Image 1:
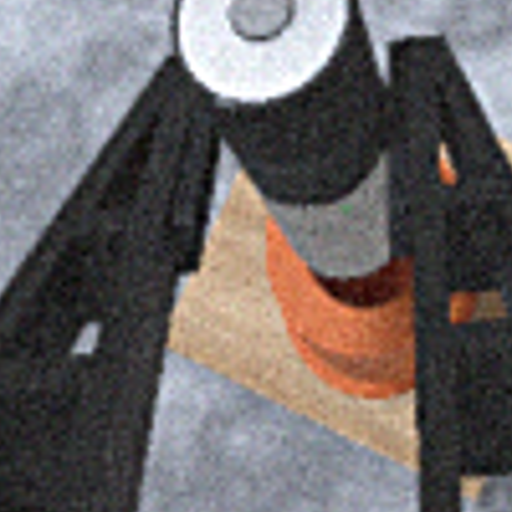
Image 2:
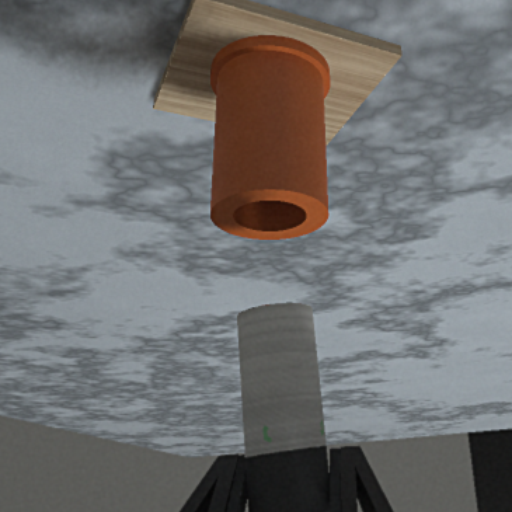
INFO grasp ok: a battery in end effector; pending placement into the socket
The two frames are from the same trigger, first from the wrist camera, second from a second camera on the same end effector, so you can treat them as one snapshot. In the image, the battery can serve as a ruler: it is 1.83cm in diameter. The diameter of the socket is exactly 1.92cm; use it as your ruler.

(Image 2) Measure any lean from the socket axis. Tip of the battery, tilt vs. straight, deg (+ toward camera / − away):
4°

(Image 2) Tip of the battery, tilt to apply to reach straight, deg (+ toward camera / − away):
-4°

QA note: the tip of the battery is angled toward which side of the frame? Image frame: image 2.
Left

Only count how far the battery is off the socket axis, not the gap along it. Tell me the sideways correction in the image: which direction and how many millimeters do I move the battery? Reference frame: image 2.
Left, 1.3 mm

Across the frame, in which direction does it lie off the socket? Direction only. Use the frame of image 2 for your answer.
right
